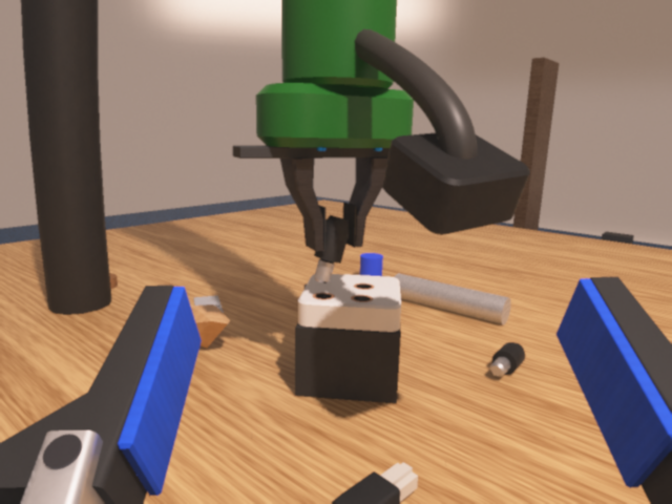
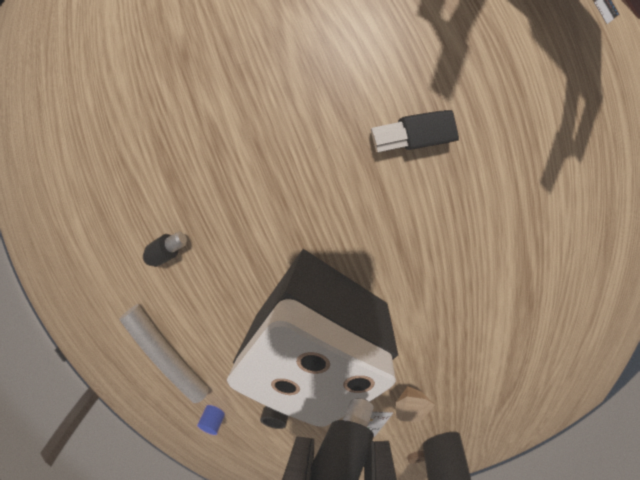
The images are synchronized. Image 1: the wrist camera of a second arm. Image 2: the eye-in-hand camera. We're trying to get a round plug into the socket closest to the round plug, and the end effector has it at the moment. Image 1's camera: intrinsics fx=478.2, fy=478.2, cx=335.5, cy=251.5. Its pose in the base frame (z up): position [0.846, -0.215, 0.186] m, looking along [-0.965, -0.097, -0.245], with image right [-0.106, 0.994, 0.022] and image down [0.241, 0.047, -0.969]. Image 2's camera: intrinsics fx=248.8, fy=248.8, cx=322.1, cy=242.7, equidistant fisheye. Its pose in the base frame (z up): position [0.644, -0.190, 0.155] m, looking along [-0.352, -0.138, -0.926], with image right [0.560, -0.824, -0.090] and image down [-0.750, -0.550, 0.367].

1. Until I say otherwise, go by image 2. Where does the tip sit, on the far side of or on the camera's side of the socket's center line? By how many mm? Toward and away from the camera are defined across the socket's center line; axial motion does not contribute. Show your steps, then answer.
Image 2: tip at (362, 402), socket at (359, 384)
Image 1: tip at (321, 281), socket at (323, 296)
Let g be the gap along the axis, d the offset away from image 2's camera, and s the offset to the right in image 2
s ≈ 1.4 mm
In image 2 it looks 7.8 mm out along the axis: 0.81 g + 0.59 d = 7.8
In image 1 it looks -1.5 mm across the axis (right is positive): -0.55 d - 0.83 s = -1.5
Solving: g = 9.2 mm, d = 0.6 mm
Answer: 0.6 mm to the far side

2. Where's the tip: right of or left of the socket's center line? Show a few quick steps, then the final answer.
Tip at (362, 402), socket at (359, 384)
Gap along the axis ≈ 9.2 mm
Pushed straight in, it lands at (362, 385)
Its miss has a component of 3.2 px right
Scale that way ≈ 2.35 px/mm
Offset = 3.2 / 2.35 = 1.4 mm
Answer: Right

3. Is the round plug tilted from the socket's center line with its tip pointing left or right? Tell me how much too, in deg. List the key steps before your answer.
Tip at (362, 402)
30 mm back along its center line: (337, 467)
If it were straight, that would be at (363, 470)
The difference has a component of 26.1 px left
At about 3.02 px/mm, that's 26.1 / 3.02 = 8.6 mm
Its back end leans asin(8.6 / 30) = 17° that way, so its tip points right
Answer: 17 degrees right
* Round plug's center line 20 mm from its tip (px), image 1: (330, 249)
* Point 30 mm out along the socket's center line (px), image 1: (324, 247)
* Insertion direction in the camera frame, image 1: [-0.02, 0.97, 0.24]
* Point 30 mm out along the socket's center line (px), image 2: (359, 447)
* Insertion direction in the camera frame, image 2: [0.09, -0.37, 0.93]
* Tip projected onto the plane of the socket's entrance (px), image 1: (321, 296)
